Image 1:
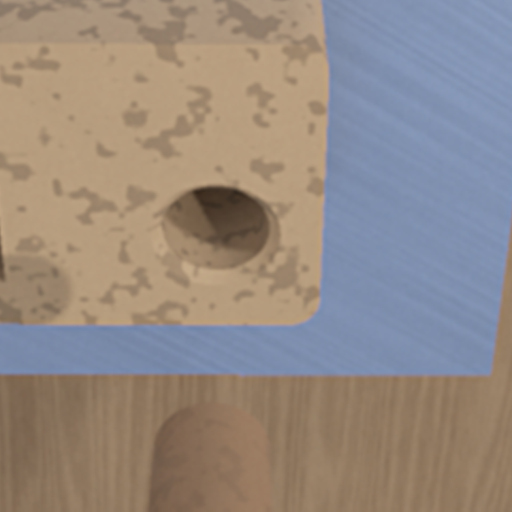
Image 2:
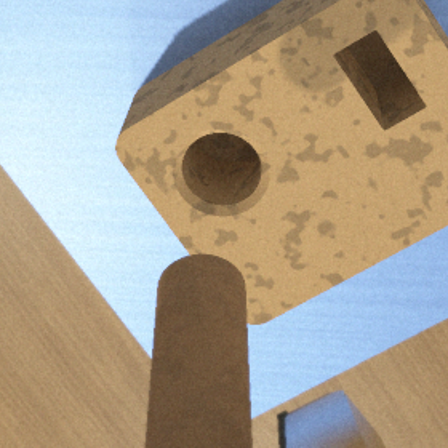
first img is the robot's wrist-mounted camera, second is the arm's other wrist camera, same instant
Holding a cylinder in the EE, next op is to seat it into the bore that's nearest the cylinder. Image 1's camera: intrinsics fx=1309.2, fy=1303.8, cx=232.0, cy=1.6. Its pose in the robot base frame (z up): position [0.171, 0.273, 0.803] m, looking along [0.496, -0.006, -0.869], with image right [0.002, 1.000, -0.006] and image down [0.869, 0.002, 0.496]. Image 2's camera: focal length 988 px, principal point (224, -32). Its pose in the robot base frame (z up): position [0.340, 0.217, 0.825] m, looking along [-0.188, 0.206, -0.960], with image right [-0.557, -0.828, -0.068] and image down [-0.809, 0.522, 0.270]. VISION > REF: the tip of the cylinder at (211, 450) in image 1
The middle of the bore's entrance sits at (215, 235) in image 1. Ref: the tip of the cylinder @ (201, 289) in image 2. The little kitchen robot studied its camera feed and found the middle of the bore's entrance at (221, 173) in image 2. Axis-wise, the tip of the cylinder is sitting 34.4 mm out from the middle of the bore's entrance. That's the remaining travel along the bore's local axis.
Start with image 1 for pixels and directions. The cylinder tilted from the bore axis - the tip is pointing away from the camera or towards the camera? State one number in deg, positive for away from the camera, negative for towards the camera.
9
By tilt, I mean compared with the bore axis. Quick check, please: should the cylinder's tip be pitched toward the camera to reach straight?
Yes
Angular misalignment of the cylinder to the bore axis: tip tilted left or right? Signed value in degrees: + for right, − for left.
0
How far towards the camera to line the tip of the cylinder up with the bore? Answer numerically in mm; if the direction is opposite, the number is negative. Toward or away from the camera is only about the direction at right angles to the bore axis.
0.2
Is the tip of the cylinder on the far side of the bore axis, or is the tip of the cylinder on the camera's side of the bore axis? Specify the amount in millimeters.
far side, 0.2 mm
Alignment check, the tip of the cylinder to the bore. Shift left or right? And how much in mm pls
left, 0.2 mm
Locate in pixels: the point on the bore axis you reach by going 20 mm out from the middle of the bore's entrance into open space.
(212, 349)
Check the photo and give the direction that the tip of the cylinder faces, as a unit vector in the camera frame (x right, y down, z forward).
[0.00, -0.36, 0.93]
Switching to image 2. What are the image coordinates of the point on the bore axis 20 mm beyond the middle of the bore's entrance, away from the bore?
(211, 235)
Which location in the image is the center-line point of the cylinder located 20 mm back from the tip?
(199, 405)
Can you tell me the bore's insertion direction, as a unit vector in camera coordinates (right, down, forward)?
[0.07, -0.27, 0.96]
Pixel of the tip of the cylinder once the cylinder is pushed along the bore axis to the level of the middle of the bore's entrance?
(219, 172)
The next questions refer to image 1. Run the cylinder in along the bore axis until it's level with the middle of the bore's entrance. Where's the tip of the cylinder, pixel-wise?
(217, 237)
